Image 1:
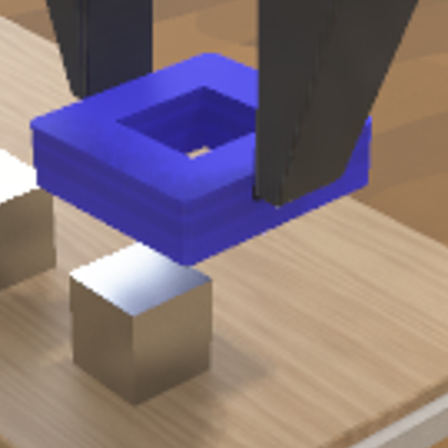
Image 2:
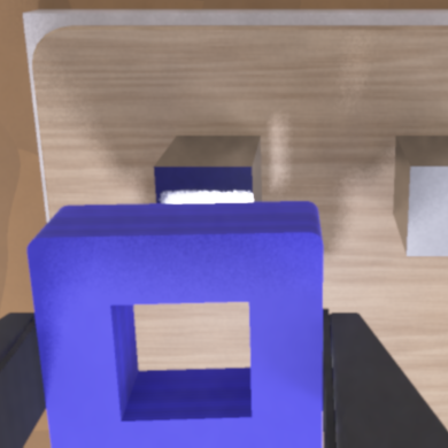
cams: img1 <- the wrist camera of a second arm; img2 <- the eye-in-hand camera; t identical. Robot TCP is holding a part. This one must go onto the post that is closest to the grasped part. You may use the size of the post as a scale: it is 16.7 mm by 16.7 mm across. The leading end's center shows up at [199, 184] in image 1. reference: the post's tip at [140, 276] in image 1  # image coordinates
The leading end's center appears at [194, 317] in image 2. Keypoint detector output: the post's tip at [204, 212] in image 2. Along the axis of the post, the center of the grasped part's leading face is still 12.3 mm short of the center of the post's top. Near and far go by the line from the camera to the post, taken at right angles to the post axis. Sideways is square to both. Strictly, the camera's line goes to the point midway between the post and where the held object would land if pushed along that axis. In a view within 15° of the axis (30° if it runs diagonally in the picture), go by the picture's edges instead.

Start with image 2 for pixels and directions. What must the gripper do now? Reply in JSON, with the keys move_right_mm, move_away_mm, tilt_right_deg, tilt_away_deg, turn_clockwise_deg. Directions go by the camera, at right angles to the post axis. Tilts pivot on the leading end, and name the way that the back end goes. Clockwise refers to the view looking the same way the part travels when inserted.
{"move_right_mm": -4.2, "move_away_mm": -11.6, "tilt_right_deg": -2, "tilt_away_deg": 1, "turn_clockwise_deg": 0}
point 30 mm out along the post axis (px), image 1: [139, 104]
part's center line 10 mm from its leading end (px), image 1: [198, 125]
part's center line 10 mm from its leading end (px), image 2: [184, 358]
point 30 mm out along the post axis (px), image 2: [163, 313]
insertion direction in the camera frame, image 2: [0.00, -0.24, 0.97]
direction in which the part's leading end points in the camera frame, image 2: [-0.04, -0.24, 0.97]
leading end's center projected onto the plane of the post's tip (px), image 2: [207, 276]
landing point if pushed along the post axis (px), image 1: [198, 250]
